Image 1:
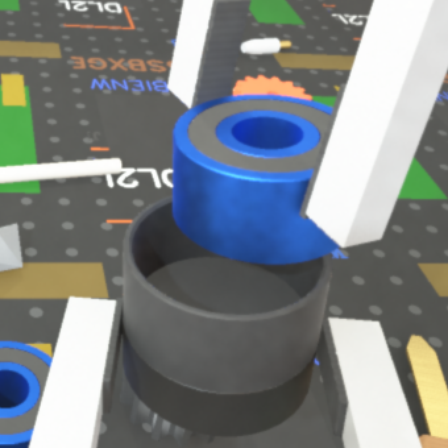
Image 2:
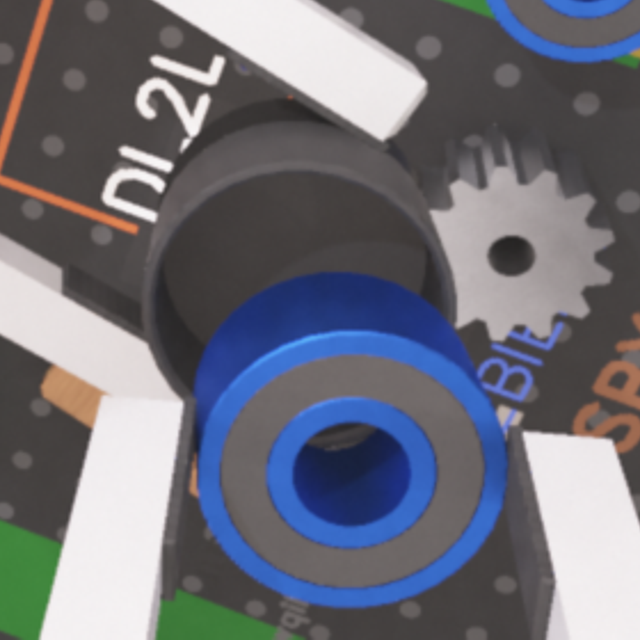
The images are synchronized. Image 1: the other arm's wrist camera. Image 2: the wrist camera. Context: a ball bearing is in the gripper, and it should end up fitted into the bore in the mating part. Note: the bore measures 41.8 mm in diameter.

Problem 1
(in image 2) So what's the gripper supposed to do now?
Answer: Tilt the ball bearing's rear end 3 deg to the left, pivoting on its leading end. Move the ball bearing 4 mm to the left and 14 mm nearer to the camera. Then guide it straight in.
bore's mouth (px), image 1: x=226, y=246
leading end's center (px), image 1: x=261, y=210
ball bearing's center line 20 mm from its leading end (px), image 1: x=267, y=134
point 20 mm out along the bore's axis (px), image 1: x=233, y=170
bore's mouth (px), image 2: x=297, y=311
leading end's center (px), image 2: x=333, y=401
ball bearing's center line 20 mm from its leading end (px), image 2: x=351, y=473
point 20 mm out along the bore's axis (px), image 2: x=302, y=373
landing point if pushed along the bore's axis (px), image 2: x=332, y=396
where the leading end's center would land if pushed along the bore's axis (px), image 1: x=260, y=216

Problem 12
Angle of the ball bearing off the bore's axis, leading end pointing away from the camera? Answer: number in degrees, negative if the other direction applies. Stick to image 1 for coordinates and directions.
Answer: -3

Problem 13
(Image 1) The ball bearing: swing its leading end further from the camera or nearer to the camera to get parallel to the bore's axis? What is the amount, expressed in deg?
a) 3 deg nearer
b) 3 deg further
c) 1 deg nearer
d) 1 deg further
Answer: b
